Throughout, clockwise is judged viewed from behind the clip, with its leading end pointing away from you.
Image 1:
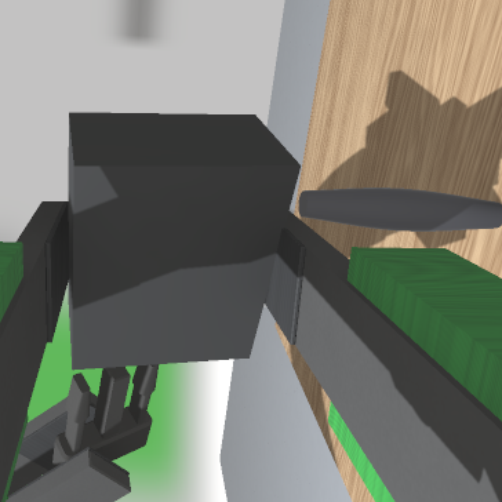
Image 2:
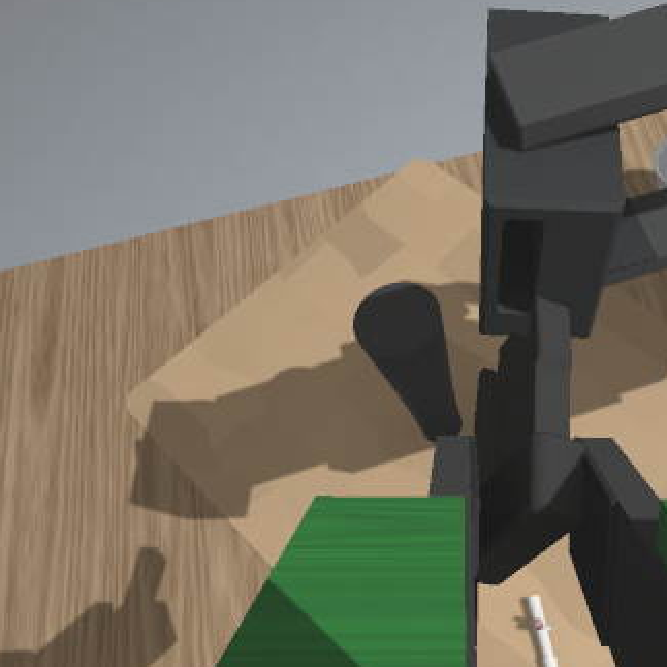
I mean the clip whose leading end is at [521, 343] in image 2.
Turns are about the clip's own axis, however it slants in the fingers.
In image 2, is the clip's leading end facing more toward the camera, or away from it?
Away

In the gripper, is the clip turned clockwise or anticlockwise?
Clockwise

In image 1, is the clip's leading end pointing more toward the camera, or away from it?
Toward

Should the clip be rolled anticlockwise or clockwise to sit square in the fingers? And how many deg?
22° anticlockwise
